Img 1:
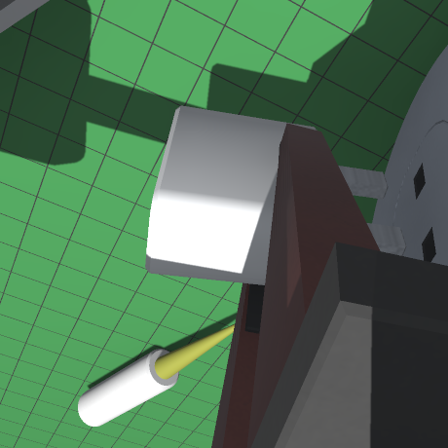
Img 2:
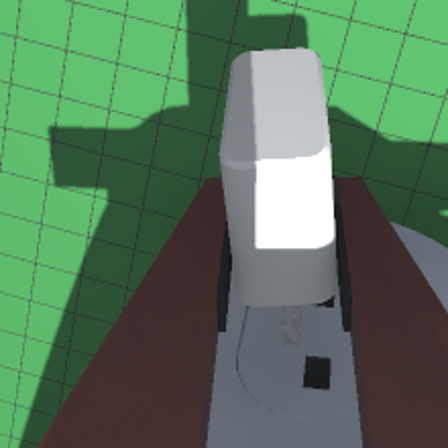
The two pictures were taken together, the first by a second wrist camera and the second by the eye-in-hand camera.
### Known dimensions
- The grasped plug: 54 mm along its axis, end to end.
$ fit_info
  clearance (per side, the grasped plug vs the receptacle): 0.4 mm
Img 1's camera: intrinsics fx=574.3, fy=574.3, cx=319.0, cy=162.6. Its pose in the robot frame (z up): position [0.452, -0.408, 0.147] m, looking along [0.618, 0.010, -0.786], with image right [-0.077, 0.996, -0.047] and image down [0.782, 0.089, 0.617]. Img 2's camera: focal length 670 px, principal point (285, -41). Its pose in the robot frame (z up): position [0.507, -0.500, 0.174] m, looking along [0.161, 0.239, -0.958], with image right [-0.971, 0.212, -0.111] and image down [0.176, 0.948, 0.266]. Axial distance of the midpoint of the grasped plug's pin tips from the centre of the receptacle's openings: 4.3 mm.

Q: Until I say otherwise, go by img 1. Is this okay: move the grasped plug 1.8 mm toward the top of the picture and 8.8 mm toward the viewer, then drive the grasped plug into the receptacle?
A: No. Swing the grasped plug's back end 7° toward the top of the picture and 3° away from the viewer, pivoting on its tip. Roll it 6° clockwise, as seen from its back end. Then make that move, and slide it straight in.
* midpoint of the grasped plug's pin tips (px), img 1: (392, 212)
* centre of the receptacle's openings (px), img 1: (423, 212)
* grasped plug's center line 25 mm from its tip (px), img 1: (289, 198)
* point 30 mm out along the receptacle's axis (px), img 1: (294, 178)
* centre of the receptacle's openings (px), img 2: (320, 330)
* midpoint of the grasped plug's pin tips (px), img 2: (291, 293)
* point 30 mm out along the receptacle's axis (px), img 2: (323, 216)
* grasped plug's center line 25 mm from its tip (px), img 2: (284, 208)
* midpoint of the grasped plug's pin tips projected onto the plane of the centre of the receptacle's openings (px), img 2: (291, 308)
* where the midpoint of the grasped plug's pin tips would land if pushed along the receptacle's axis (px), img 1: (409, 217)
